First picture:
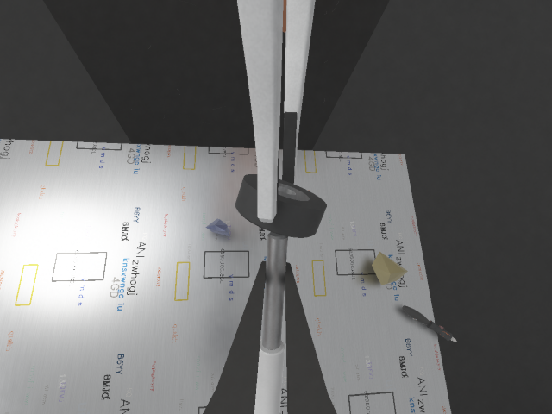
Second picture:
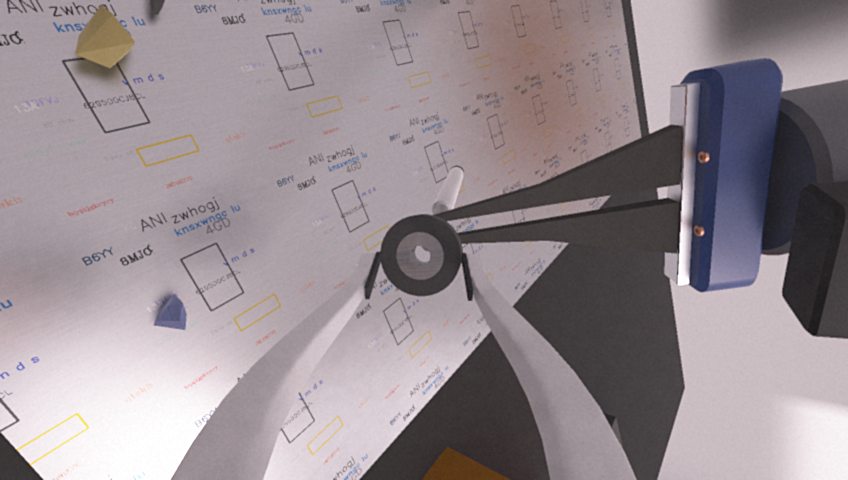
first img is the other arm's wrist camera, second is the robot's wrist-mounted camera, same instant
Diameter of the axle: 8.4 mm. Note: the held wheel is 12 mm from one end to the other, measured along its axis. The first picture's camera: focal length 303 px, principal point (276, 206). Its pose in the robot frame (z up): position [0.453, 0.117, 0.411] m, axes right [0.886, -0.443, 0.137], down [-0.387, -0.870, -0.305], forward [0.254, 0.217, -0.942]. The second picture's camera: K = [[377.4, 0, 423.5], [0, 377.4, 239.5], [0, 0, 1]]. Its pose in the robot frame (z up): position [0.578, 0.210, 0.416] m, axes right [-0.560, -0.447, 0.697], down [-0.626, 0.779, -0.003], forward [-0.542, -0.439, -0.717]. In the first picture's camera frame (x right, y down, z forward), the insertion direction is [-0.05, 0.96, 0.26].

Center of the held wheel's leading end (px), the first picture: (275, 217)
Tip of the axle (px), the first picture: (277, 233)
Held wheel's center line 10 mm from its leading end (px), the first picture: (283, 195)
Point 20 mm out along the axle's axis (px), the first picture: (280, 185)
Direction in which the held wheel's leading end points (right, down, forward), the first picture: [-0.32, 0.90, 0.29]
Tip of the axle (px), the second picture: (428, 244)
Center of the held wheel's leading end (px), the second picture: (424, 252)
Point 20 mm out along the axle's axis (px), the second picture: (421, 262)
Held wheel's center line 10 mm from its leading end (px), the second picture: (420, 255)
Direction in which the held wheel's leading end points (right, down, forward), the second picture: [0.16, -0.10, 0.98]
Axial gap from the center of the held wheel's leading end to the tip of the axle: 6 mm
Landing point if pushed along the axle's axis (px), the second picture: (426, 246)
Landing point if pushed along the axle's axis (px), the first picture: (274, 232)

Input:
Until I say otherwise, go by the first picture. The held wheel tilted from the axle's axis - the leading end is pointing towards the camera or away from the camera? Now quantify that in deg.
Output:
2.3° away

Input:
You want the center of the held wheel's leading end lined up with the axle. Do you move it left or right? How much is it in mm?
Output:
1 mm right

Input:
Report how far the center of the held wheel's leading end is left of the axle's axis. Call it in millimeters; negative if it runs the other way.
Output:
+1

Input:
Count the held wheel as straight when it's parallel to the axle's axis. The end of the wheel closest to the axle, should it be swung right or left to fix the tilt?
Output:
It should be swung right.

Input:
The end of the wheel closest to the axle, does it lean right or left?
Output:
It leans left.

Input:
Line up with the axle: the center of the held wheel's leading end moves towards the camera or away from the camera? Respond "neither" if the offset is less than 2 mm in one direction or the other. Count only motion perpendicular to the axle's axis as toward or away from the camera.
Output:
neither

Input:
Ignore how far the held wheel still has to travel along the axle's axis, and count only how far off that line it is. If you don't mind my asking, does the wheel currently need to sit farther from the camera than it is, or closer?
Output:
closer

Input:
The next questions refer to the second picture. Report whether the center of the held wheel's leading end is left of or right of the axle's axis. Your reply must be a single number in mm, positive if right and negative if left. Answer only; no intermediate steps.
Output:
0

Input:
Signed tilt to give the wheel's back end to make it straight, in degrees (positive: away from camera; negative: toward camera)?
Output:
+14.8°
